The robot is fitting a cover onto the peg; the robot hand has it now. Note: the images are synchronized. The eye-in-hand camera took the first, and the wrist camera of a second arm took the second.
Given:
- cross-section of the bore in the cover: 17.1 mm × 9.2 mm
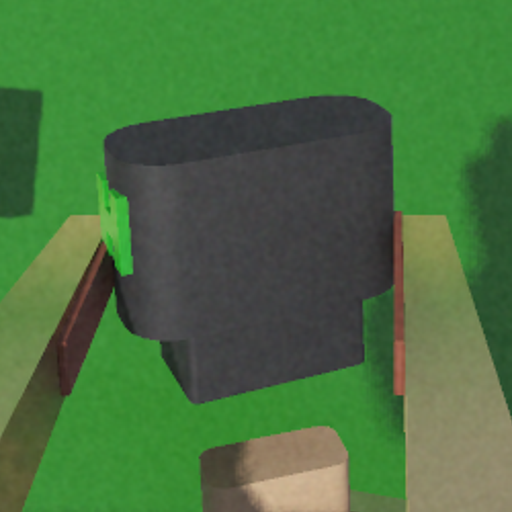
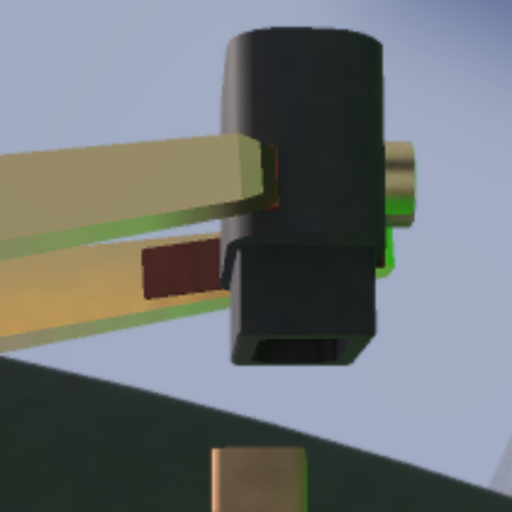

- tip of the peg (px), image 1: [273, 456]
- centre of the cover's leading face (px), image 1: [262, 359]
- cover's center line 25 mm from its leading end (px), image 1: [252, 160]
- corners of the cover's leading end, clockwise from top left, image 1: [159, 355], [323, 317], [367, 364], [191, 407]
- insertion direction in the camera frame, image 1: [0.02, 0.97, 0.25]
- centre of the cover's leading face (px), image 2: [299, 351]
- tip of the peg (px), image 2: [261, 454]
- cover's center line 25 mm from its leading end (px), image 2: [297, 117]
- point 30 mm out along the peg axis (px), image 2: [260, 168]
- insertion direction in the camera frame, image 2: [0.02, 0.99, -0.16]
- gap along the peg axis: 10.6 mm
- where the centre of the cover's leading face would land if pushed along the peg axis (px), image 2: [300, 453]
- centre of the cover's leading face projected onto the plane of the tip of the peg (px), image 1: [266, 439]
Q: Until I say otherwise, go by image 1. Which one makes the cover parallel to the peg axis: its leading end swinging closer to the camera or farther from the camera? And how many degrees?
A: 0°
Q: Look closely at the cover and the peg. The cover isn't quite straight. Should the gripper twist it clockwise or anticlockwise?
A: clockwise
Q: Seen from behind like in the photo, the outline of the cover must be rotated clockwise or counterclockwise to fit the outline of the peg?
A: clockwise
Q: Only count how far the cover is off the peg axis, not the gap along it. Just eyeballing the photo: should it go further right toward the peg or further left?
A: It should go further right.
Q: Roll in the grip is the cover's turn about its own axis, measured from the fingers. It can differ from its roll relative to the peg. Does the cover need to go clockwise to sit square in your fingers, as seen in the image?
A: Yes
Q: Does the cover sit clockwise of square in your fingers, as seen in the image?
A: No
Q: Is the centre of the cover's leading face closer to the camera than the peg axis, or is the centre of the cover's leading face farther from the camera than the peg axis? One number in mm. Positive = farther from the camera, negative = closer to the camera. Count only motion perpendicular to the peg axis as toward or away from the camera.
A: 3.9
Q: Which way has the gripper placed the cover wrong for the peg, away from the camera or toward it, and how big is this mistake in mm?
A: Away from the camera, 3.9 mm.
